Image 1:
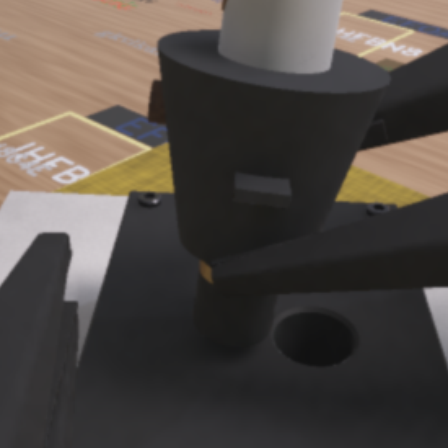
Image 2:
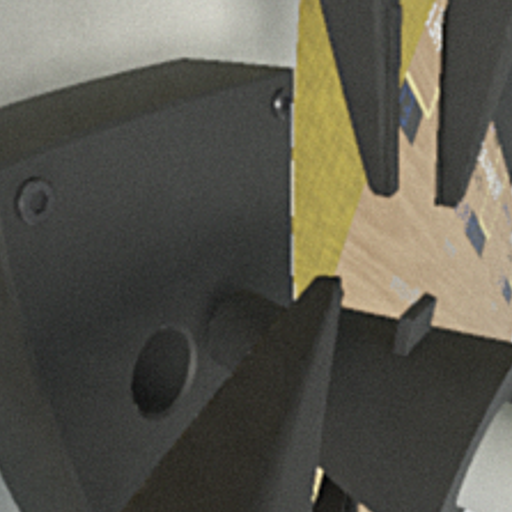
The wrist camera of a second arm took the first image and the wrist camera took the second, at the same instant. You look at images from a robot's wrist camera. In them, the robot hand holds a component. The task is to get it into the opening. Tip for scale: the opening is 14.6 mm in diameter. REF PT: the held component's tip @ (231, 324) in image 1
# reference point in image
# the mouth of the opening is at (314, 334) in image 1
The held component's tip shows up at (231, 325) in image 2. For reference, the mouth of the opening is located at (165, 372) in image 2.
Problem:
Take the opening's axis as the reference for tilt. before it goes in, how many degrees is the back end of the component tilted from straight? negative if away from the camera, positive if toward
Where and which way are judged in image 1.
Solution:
-7°

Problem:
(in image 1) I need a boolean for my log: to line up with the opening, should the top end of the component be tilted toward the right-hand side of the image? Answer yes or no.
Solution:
no

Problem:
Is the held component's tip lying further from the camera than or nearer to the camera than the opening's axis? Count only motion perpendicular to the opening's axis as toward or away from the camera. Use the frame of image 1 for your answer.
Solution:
Nearer

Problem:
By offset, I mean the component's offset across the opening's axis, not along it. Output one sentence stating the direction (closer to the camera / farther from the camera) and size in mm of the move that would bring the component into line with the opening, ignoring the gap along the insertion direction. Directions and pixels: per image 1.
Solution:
Move it 2.5 mm farther from the camera.
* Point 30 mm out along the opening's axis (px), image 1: (332, 190)
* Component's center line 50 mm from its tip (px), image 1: (276, 43)
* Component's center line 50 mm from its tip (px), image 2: (496, 460)
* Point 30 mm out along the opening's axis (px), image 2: (328, 436)
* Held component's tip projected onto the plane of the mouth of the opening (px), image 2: (219, 321)
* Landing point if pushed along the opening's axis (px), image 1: (231, 336)
